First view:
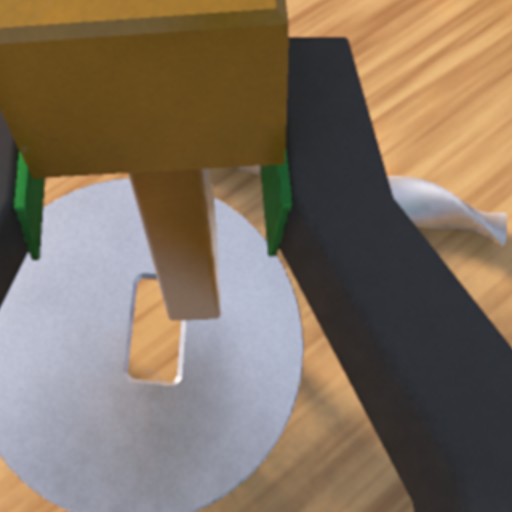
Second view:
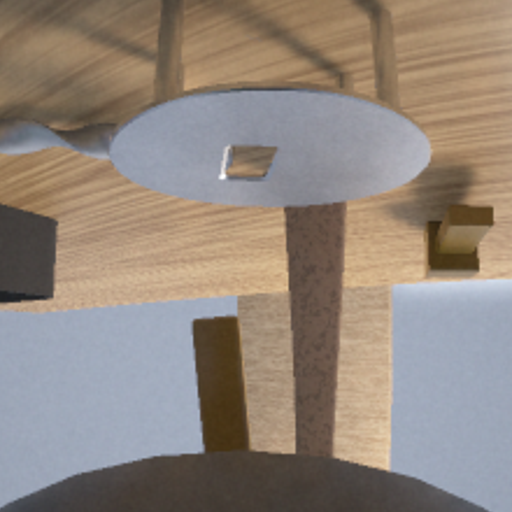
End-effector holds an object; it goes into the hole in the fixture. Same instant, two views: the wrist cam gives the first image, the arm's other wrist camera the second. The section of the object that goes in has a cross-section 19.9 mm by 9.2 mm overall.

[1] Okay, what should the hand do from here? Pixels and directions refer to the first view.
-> Tilt the object's rear end 6 degrees to the right, pivoting on its tip. Roll it 6 degrees clockwise, as seen from its rear end. Shift the object 0.6 cm to the left and 0.1 cm nearer to the camera. Then slide it straight in.
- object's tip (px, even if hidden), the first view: [192, 264]
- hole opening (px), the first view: [156, 327]
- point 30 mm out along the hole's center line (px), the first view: [156, 276]
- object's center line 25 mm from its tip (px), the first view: [181, 204]
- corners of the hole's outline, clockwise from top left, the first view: [138, 276], [184, 280], [176, 381], [127, 376]
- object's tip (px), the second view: [217, 319]
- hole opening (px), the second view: [249, 164]
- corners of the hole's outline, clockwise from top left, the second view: [229, 146], [279, 148], [265, 180], [223, 178]
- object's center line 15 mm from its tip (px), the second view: [223, 390]
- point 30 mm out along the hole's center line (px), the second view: [247, 299]
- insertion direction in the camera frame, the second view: [0.01, -1.00, 0.02]
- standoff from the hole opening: 3.4 cm
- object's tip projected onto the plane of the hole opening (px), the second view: [220, 165]
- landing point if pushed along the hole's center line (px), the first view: [187, 324]
